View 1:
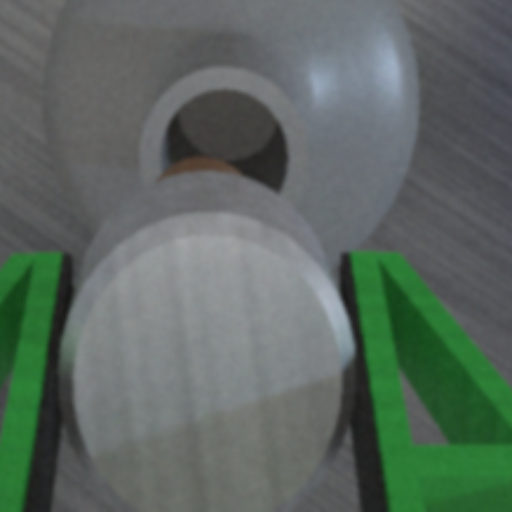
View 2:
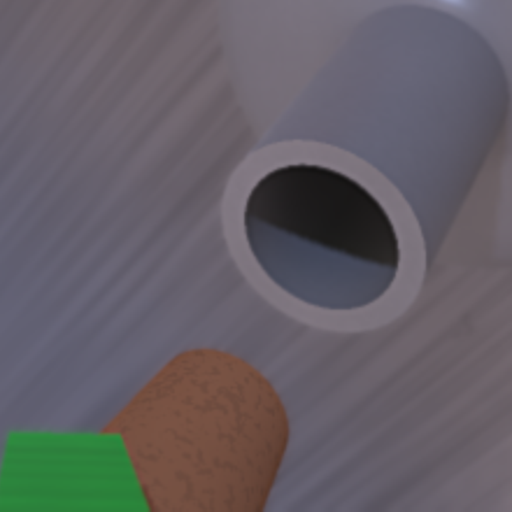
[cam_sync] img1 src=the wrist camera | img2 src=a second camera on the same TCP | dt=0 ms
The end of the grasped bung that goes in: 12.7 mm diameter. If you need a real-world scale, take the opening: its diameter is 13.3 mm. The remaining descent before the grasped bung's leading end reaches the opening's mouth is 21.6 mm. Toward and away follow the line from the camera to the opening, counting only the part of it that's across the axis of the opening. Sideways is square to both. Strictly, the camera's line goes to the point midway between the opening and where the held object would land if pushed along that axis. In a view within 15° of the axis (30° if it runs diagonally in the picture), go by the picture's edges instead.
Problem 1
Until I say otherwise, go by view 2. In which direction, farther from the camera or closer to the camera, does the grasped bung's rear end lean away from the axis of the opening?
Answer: Closer
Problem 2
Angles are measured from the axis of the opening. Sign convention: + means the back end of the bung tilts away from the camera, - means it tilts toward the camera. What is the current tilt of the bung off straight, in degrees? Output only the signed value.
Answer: -3
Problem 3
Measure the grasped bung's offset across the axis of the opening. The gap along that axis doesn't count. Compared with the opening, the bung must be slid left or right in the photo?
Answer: Left
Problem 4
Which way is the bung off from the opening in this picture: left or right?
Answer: right
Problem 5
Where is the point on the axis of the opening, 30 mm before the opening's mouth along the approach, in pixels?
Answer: (165, 470)
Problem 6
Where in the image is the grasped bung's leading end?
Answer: (221, 413)
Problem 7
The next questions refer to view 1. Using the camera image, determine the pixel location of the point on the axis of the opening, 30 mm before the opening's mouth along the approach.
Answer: (216, 242)
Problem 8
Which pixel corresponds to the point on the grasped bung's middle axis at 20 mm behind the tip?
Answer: (204, 308)
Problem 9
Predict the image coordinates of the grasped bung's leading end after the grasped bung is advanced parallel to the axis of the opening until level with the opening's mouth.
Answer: (209, 161)
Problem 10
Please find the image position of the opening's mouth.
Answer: (224, 156)
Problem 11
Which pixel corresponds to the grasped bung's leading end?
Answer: (201, 218)
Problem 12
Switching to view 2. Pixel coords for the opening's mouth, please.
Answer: (319, 237)
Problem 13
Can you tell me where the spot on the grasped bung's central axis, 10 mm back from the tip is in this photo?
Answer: (163, 503)
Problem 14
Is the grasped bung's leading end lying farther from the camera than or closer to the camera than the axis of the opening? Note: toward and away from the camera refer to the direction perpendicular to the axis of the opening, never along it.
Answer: Farther
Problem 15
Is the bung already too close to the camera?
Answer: No
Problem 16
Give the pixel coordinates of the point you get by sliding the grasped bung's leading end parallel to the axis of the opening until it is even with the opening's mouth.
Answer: (322, 255)
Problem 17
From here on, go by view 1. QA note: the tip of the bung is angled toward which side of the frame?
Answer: Left
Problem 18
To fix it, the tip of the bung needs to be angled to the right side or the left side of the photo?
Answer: It needs to be angled to the right side.
